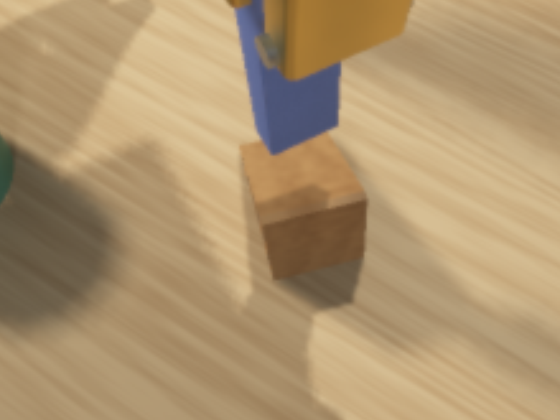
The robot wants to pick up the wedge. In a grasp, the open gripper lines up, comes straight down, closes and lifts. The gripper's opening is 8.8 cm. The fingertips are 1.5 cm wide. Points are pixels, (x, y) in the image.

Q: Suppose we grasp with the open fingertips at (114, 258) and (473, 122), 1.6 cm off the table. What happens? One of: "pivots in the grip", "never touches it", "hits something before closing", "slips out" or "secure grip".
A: secure grip
